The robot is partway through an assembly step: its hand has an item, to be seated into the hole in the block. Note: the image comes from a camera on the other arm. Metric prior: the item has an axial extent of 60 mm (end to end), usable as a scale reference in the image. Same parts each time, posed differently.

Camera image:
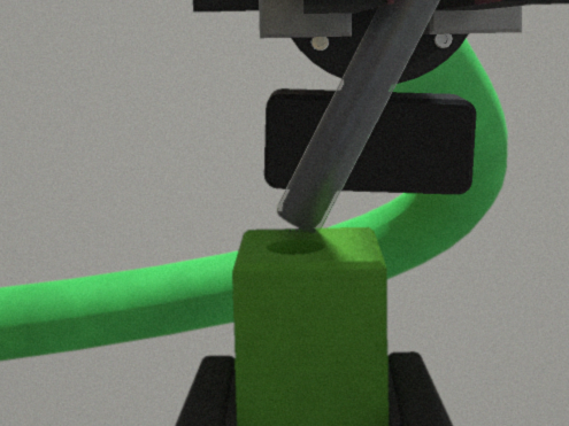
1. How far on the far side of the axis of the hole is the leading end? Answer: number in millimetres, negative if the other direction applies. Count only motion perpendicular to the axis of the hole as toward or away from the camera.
8.9

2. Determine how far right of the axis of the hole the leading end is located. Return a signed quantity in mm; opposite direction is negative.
0.3
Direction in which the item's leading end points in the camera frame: [-0.45, 0.89, 0.12]

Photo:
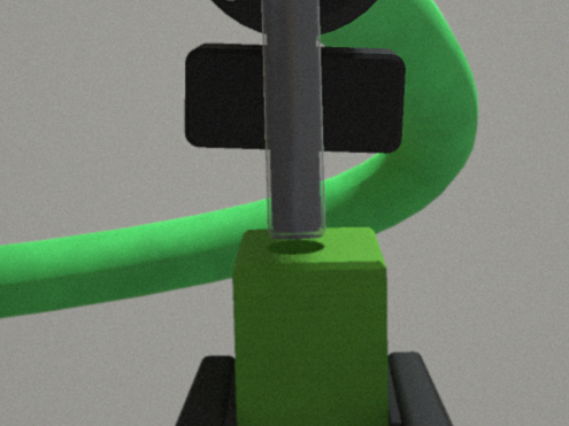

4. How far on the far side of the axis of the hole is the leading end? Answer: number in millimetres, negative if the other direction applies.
-11.1

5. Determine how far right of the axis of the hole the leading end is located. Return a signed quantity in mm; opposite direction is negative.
0.2
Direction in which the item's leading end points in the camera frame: [0.03, 1.00, -0.02]
